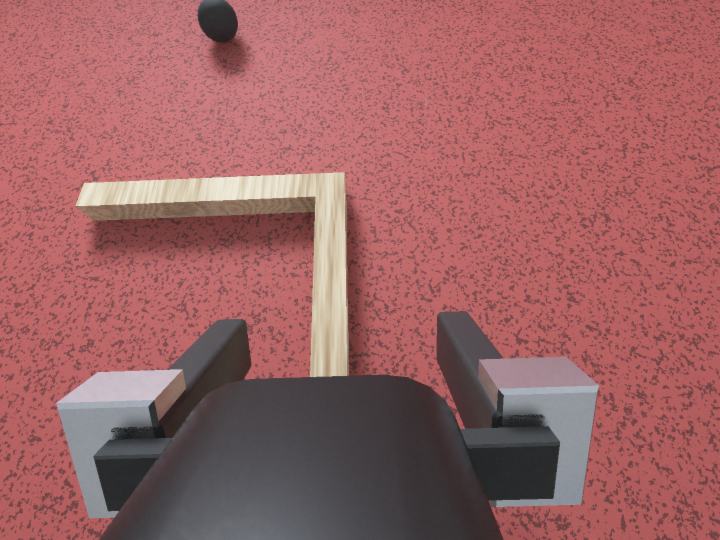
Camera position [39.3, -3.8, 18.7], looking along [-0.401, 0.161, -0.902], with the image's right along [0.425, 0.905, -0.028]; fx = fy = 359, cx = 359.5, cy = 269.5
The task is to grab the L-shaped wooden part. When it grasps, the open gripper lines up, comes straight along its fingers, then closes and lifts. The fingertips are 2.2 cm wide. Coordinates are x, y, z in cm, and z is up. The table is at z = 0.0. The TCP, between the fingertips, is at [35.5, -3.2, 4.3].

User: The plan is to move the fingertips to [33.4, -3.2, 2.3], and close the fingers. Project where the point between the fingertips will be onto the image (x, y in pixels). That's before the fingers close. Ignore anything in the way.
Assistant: [327, 312]

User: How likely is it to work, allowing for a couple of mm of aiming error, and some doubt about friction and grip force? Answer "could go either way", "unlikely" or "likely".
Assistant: could go either way
